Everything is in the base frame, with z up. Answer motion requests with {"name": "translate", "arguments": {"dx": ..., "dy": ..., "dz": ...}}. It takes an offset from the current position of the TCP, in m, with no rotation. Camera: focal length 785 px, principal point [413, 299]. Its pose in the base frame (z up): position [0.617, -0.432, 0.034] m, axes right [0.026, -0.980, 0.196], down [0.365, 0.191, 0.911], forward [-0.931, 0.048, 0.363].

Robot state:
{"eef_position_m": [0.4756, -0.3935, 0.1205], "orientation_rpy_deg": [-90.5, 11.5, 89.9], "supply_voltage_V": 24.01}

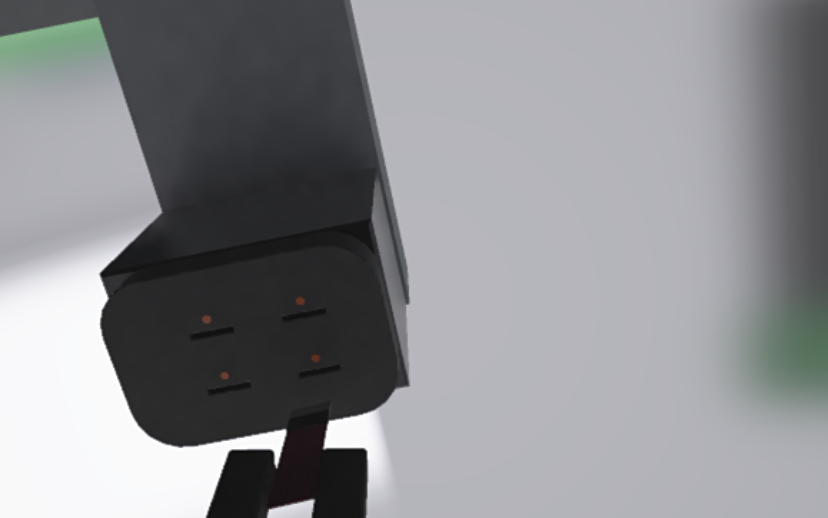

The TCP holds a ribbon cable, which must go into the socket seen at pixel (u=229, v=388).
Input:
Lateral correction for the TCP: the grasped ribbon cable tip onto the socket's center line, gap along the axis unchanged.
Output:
{"name": "translate", "arguments": {"dx": 0.0000, "dy": 0.0194, "dz": -0.0066}}
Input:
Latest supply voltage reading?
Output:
24.01 V
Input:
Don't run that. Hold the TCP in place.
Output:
{"name": "translate", "arguments": {"dx": 0.0000, "dy": 0.0000, "dz": 0.0000}}
